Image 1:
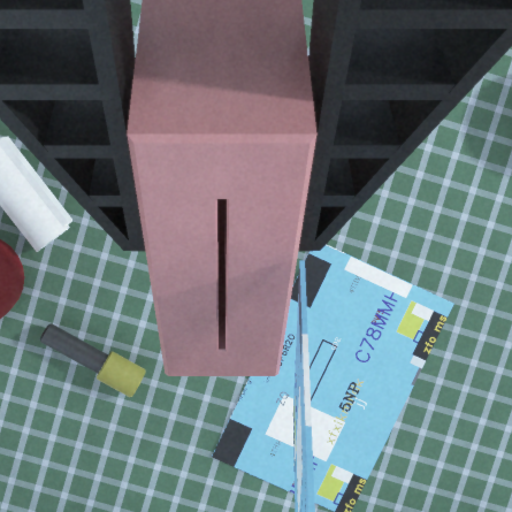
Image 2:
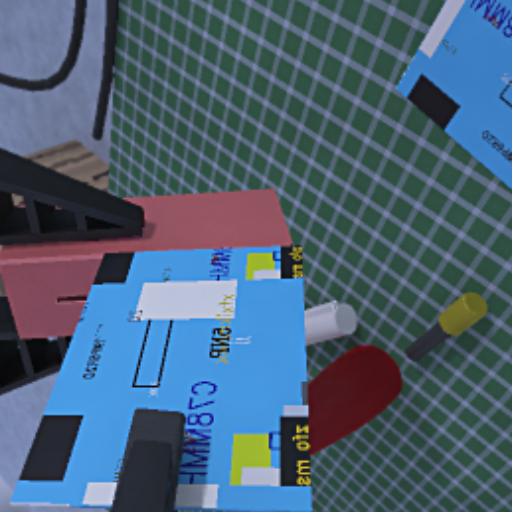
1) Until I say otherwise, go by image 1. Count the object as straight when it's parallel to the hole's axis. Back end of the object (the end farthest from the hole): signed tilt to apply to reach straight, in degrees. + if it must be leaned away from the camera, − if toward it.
8°
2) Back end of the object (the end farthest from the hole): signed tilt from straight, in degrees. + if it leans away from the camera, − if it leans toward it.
-8°
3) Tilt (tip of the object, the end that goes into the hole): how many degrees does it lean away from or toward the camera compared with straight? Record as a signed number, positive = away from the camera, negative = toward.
8°
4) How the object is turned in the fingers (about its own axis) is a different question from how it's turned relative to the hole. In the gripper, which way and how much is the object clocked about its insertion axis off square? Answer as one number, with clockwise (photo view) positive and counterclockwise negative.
-8°
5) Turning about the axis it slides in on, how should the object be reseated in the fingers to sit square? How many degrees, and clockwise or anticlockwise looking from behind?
8 degrees clockwise
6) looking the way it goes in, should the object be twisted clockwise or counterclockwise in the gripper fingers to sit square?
clockwise
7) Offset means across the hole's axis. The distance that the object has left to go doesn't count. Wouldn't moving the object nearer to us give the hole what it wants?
Yes
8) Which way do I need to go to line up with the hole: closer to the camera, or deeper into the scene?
Closer to the camera.
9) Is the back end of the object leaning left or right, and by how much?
Left, 3°
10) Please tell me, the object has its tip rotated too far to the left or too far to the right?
Too far to the right.
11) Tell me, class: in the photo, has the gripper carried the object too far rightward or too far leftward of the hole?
It has carried it too far rightward.
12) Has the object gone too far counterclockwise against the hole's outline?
Yes
